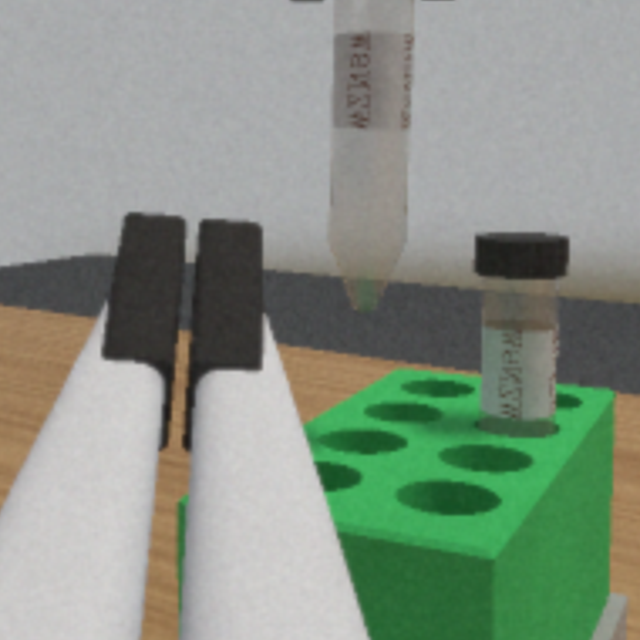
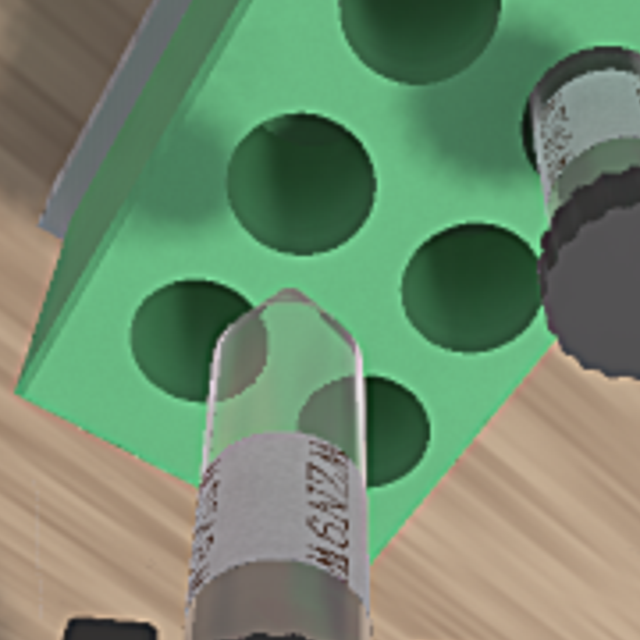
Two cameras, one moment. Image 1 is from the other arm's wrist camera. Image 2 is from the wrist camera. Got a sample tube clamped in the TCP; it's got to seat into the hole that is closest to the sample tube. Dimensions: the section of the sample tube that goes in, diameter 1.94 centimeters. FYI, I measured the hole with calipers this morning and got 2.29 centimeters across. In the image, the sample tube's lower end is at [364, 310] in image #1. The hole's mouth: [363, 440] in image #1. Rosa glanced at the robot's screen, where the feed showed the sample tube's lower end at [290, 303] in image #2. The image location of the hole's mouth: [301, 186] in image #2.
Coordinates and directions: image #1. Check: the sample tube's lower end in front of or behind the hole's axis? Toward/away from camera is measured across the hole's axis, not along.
In front
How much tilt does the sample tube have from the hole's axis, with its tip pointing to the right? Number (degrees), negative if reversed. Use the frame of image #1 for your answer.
-1
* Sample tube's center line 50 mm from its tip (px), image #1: [371, 112]
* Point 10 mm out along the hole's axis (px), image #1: [363, 403]
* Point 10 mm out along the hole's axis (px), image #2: [298, 216]
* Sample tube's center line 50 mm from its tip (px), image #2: [281, 523]
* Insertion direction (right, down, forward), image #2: [0.03, -0.66, 0.75]
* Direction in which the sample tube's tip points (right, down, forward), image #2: [0.01, -0.67, 0.74]
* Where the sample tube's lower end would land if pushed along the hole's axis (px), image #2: [300, 192]
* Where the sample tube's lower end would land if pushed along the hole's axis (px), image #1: [363, 442]
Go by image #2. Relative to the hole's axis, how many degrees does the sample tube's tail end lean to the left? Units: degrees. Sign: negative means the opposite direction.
-1
